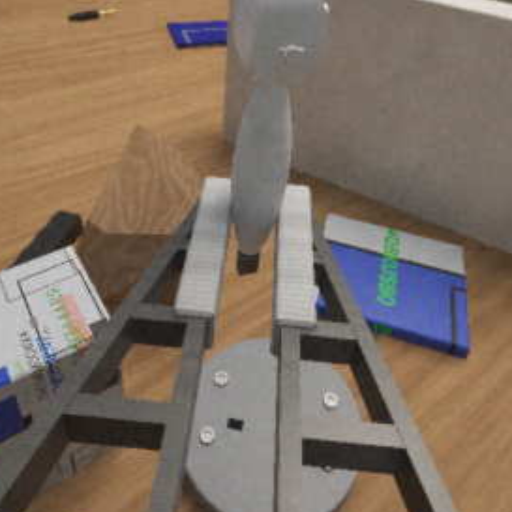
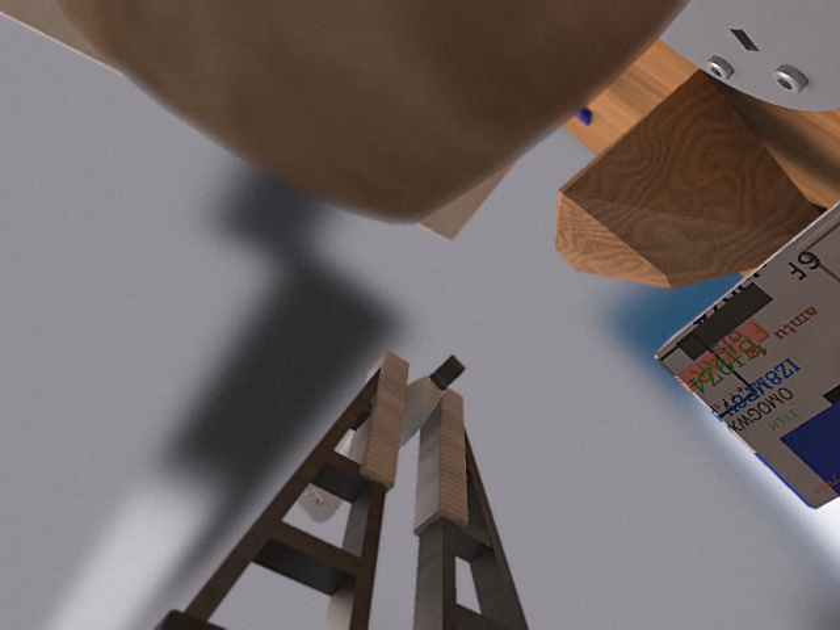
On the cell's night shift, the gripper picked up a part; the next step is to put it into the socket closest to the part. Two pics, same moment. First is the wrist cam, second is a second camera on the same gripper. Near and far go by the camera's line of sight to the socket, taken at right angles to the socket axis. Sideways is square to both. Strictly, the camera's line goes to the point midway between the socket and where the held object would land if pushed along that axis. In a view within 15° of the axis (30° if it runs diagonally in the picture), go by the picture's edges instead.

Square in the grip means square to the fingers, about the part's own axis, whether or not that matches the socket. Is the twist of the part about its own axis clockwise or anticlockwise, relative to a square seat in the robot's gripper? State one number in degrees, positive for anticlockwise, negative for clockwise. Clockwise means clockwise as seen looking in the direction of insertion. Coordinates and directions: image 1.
22
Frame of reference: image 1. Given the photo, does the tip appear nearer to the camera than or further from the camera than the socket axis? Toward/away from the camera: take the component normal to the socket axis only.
Nearer
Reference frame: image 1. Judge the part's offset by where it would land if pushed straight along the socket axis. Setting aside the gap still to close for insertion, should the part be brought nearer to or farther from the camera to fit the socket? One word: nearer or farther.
farther
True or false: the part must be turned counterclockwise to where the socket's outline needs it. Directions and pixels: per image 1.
False
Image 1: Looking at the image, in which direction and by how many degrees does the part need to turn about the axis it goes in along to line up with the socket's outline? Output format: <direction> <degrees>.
clockwise 28
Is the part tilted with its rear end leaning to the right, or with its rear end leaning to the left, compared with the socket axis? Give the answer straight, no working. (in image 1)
Right
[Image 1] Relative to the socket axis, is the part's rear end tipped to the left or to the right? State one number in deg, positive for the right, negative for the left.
2
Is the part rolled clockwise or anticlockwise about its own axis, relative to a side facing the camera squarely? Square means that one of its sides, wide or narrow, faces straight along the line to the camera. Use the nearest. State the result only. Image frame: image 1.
Anticlockwise
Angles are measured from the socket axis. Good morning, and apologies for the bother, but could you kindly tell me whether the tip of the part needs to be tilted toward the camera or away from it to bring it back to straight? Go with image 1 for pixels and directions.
Away
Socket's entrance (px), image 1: [235, 424]
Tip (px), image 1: [246, 270]
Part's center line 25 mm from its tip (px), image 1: [261, 164]
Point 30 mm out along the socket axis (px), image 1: [241, 356]
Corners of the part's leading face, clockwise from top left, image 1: [235, 267], [253, 264], [257, 272], [238, 276]
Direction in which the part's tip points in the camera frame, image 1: [-0.11, 0.87, 0.48]
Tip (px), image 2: [457, 363]
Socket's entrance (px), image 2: [744, 40]
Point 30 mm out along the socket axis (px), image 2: [582, 212]
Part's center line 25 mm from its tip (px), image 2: [381, 433]
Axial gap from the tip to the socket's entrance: 64.0 mm
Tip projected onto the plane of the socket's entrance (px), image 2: [766, 42]
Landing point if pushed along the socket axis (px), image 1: [231, 440]
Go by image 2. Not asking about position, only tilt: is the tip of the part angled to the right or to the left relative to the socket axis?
Right
